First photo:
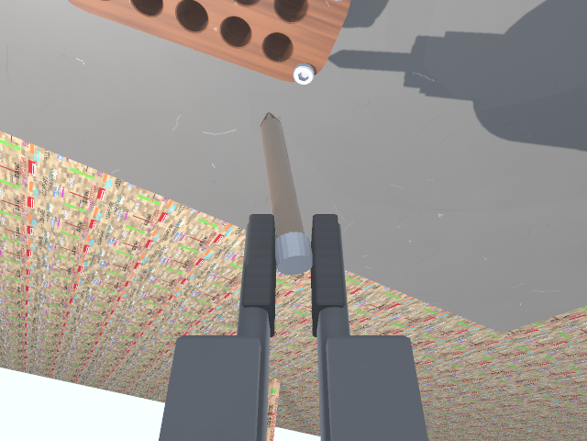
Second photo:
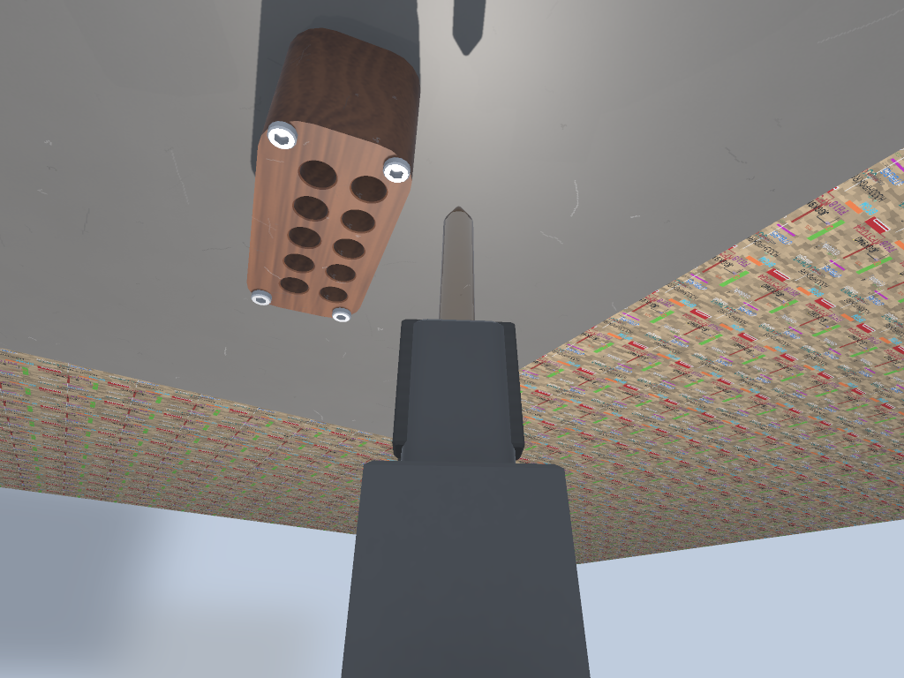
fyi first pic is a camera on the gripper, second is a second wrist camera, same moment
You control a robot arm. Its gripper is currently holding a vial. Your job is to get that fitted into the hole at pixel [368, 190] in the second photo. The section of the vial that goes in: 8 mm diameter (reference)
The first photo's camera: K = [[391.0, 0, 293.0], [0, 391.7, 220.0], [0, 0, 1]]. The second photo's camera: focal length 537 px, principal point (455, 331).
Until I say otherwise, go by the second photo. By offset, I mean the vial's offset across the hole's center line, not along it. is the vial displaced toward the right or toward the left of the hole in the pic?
toward the right
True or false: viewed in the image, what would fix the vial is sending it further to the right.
False
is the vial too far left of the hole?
no
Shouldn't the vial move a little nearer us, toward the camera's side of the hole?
Yes
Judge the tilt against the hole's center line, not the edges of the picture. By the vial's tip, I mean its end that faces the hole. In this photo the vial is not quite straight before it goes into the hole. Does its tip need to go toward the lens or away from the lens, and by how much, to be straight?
Toward the lens, 14°
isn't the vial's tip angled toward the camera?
no
